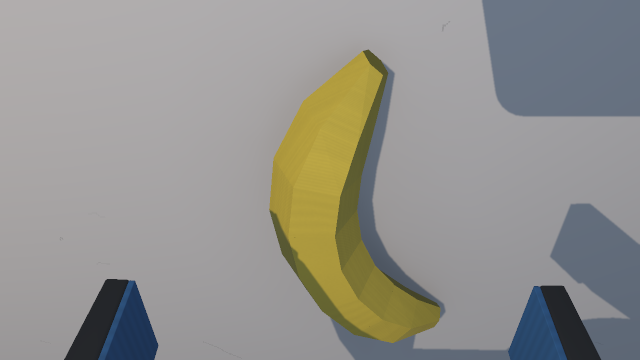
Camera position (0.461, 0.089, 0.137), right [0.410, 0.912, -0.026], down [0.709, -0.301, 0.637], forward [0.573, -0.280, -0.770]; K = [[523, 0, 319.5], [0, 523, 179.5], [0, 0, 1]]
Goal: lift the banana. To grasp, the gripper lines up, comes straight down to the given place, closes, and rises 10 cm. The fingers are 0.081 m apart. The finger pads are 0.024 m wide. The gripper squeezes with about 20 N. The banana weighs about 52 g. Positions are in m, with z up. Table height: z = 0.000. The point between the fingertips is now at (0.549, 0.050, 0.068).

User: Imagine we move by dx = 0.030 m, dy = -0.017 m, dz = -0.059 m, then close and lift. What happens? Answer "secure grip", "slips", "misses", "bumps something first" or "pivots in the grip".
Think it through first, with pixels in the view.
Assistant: Open fingertips: (206, 232) and (439, 235)
Their height above the table: 0.009 m
Way in: clear.
The fingers overlap it by 0.016 m from their tips.
Width at the pads: 0.034 m
Once gripped, the pads press on it about 5° from head-on.
Weight: about 52 g
Center of mass: (342, 240), 0.007 m horizontally from the middle of where it's gripped
The pads can hold that.
Answer: secure grip
